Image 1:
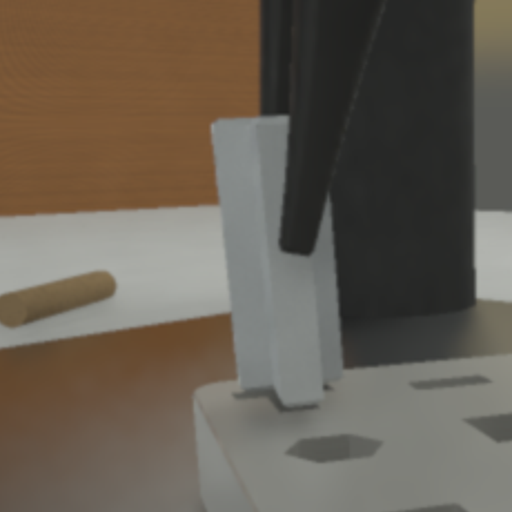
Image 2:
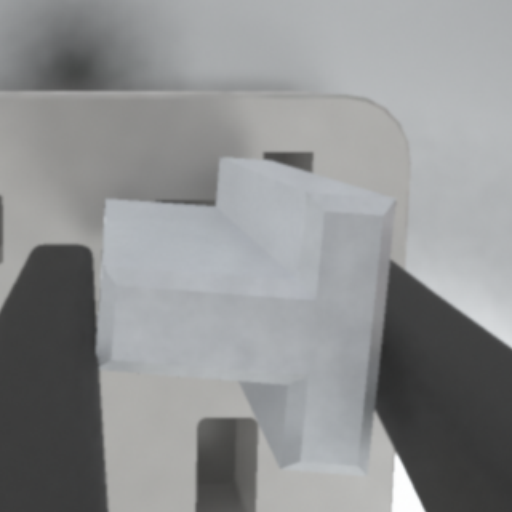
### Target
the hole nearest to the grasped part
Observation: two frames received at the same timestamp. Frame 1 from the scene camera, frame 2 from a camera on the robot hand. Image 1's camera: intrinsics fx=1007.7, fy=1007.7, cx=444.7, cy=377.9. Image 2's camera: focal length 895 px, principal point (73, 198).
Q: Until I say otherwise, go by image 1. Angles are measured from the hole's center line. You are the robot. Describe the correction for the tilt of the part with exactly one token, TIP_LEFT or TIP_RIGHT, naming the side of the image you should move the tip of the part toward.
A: TIP_LEFT

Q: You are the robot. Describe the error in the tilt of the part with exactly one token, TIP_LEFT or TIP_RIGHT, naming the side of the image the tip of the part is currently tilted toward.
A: TIP_RIGHT

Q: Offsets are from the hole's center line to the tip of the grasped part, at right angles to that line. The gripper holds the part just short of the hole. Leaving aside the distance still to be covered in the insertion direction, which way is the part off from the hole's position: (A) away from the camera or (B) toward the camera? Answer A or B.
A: B

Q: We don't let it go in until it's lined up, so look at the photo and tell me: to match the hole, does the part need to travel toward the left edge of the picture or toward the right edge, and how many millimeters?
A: Toward the left edge, 1 mm

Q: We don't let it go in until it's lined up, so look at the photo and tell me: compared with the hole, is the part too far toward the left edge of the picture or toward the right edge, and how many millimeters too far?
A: Toward the right edge, 1 mm

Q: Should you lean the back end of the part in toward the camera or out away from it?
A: away

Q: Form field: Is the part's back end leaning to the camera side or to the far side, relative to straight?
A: The back end leans 3° to the camera side.
